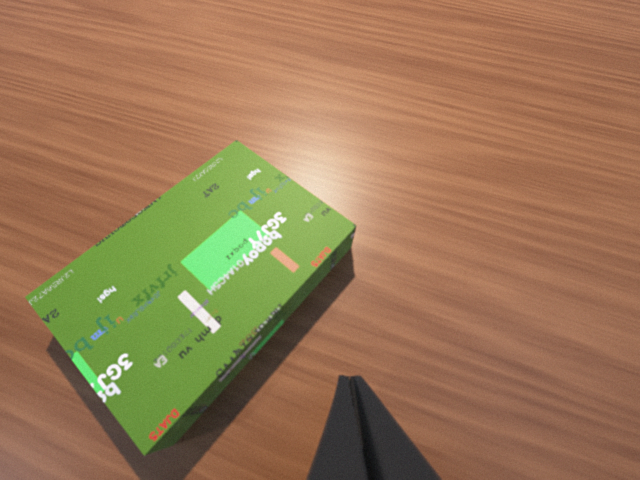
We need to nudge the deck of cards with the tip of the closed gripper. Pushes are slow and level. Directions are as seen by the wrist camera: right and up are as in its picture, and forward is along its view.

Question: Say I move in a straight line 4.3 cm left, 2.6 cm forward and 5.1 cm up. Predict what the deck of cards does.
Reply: It slides, and turns counterclockwise by about 35° (seen from above).

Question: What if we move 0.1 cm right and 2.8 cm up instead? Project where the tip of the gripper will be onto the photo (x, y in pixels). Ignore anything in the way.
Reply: (352, 298)

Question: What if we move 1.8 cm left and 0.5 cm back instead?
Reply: (289, 399)
